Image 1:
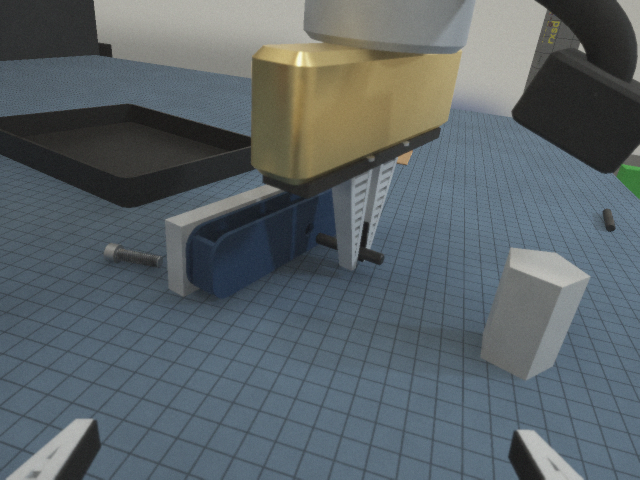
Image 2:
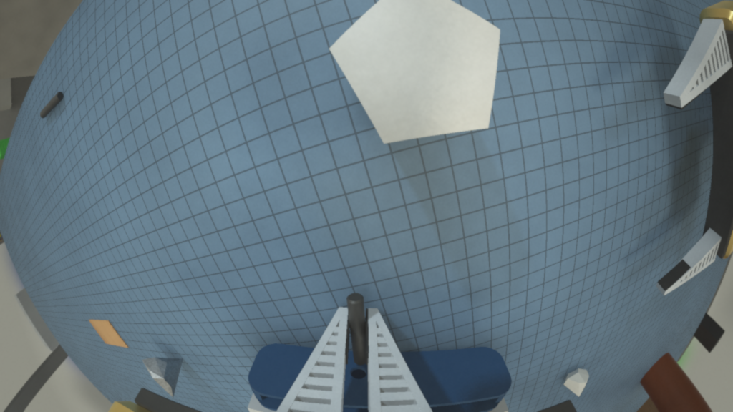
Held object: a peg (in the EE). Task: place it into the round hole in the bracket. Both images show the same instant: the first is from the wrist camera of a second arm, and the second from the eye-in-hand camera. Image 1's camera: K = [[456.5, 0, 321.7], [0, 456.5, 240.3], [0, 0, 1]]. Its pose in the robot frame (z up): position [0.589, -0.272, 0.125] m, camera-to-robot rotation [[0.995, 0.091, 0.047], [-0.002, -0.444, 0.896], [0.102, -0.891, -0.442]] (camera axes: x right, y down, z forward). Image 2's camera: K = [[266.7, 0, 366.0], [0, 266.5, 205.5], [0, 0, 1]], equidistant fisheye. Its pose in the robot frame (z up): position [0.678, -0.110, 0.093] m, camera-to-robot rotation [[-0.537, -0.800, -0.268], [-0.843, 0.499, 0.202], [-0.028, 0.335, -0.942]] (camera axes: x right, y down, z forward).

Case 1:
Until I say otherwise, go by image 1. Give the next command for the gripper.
Tilt the peg's back end 2° toward the bottom of the picture and 3° toward the viewer, pivoting on its leading end. Shift the peg 2 mm toward the top of the picture and 1 mm toward the viewer. Then push it straight in.
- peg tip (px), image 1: [317, 237]
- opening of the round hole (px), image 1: [309, 229]
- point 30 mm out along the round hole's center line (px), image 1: [357, 248]
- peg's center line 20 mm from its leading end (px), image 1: [351, 249]
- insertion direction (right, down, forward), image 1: [-0.83, -0.32, 0.46]
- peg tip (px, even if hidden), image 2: [360, 360]
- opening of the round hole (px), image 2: [358, 372]
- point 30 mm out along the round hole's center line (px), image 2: [359, 328]
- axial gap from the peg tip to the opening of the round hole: 6 mm
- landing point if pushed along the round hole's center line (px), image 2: [360, 368]
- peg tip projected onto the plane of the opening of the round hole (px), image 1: [308, 234]
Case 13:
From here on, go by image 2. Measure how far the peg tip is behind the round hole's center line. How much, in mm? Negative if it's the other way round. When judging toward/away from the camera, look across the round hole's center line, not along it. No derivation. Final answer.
2
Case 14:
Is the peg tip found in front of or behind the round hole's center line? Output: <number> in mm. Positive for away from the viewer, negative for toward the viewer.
2
